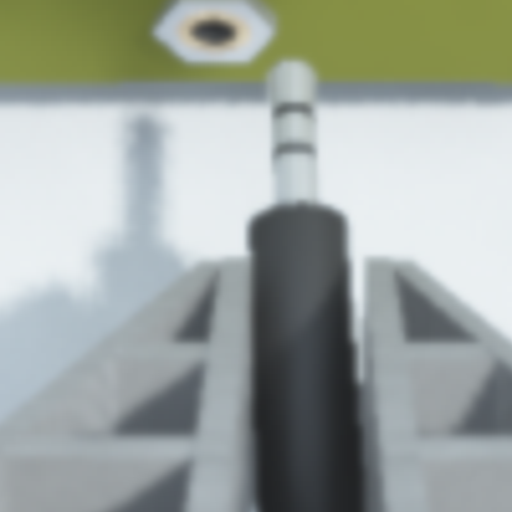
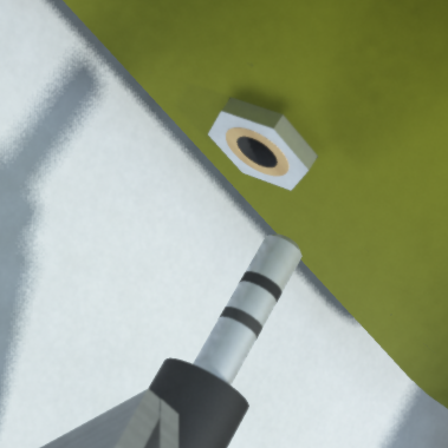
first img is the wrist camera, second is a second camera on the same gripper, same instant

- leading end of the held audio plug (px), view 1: [291, 69]
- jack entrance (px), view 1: [214, 32]
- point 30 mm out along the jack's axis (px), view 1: [202, 377]
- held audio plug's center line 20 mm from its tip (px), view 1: [301, 298]
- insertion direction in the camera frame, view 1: [0.00, -0.87, 0.49]
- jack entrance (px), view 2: [257, 151]
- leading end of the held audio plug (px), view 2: [285, 242]
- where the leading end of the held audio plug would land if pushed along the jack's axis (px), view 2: [312, 200]
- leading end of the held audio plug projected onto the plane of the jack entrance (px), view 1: [291, 20]

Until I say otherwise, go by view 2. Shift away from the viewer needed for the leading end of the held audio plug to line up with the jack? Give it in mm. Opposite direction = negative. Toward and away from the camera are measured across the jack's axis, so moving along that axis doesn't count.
-2.1

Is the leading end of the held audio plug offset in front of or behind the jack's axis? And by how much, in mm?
2.1 mm behind

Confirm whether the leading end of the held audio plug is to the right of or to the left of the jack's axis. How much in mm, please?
6.2 mm right
